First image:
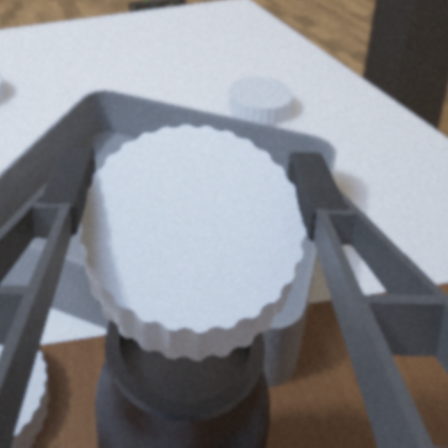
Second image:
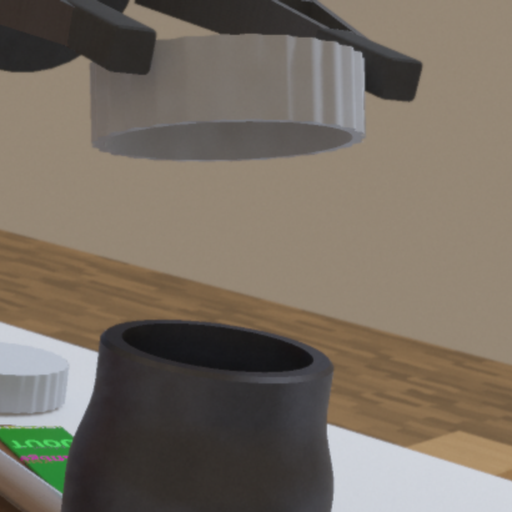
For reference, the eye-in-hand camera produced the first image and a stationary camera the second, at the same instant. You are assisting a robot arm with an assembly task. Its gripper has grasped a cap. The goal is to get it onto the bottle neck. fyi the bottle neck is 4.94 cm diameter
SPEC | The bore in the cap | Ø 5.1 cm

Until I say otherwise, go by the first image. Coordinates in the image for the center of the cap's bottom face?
[190, 245]
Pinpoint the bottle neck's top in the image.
[184, 335]
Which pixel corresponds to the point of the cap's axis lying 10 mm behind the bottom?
[191, 225]
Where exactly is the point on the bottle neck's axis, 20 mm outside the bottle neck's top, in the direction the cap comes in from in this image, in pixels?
[186, 288]
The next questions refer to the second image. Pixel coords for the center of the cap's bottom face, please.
[228, 142]
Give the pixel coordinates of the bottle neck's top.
[217, 346]
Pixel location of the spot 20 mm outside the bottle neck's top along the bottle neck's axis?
[230, 252]
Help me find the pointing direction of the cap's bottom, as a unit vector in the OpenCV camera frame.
[0.03, 1.00, -0.01]
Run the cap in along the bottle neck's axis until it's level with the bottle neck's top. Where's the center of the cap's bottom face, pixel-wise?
[202, 340]
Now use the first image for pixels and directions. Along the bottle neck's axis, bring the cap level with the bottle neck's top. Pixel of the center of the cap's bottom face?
[186, 351]
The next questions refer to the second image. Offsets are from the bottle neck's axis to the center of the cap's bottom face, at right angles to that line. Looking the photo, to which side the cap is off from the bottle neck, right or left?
Left
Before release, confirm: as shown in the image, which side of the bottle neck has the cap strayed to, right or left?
Left
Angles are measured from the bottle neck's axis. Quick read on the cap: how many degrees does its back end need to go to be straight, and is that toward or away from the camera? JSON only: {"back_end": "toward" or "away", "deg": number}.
{"back_end": "toward", "deg": 14}
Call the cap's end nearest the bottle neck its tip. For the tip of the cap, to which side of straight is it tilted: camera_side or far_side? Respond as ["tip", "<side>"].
["tip", "camera_side"]
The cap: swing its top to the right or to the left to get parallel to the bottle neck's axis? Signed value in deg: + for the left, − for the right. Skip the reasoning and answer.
-9
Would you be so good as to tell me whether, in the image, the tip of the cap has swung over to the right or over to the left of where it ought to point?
It has swung 9° over to the right.
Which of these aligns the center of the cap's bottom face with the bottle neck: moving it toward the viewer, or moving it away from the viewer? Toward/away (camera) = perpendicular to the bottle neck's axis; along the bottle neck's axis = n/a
toward
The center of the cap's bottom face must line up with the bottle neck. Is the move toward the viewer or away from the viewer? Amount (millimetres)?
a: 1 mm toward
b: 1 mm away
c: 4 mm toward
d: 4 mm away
c
